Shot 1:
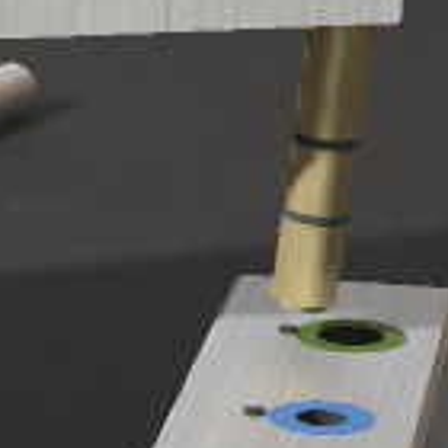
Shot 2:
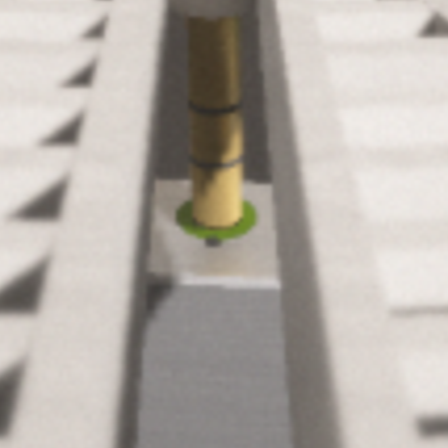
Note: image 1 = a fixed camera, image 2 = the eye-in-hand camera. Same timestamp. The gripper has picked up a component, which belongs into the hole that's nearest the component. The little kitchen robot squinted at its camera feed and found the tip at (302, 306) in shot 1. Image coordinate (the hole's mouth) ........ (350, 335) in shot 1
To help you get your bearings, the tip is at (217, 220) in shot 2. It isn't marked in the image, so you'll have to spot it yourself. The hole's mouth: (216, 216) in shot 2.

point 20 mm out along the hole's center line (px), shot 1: (358, 136)
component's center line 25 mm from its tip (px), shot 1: (336, 56)
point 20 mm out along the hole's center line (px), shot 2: (216, 86)
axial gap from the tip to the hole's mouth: 2.7 mm
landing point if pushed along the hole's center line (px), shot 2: (217, 237)
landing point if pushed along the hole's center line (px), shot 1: (301, 333)

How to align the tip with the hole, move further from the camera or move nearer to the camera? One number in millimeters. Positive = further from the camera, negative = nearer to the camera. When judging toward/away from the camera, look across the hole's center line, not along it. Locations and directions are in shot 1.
-0.1
